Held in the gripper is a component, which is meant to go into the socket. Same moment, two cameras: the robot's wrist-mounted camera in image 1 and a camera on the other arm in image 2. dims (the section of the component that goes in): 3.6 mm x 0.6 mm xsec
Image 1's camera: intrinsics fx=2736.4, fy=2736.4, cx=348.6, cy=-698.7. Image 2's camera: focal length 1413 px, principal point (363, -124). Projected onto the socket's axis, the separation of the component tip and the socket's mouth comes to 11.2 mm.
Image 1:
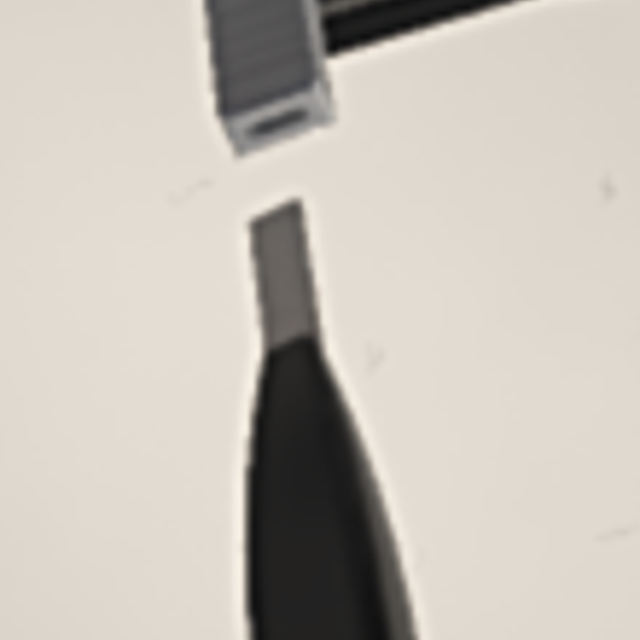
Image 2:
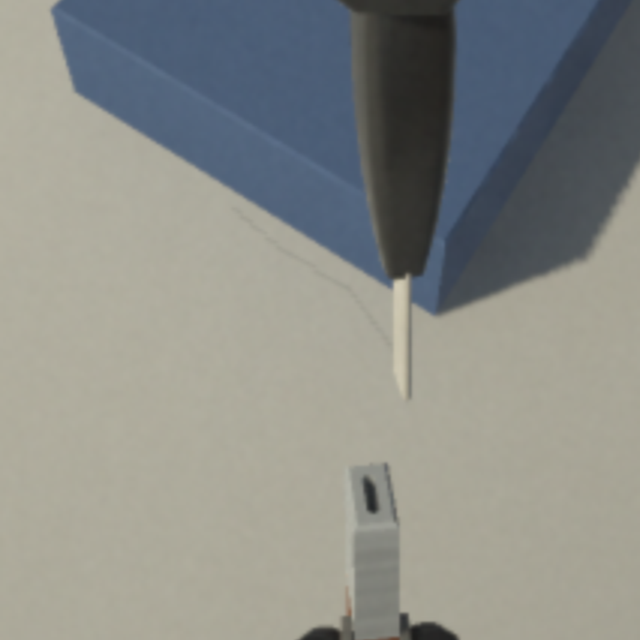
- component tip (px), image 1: (274, 211)
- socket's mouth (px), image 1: (277, 122)
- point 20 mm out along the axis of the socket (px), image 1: (310, 351)
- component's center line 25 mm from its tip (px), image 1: (320, 545)
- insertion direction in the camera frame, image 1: [-0.12, -0.36, 0.92]
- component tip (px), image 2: (402, 385)
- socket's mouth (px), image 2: (370, 493)
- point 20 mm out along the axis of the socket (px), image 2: (368, 304)
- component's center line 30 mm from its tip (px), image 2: (402, 66)
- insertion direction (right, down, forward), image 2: [0.01, 0.91, 0.41]
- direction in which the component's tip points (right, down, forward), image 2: [0.01, 0.91, 0.41]
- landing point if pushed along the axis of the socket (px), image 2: (402, 487)
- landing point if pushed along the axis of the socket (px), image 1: (258, 92)

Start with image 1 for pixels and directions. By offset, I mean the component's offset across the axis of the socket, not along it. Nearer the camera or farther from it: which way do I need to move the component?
Farther from it.

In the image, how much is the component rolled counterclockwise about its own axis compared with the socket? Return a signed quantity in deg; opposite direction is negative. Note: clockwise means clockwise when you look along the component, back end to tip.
6.0

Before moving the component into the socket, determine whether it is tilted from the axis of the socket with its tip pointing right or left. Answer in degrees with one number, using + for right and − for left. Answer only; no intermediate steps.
0.0
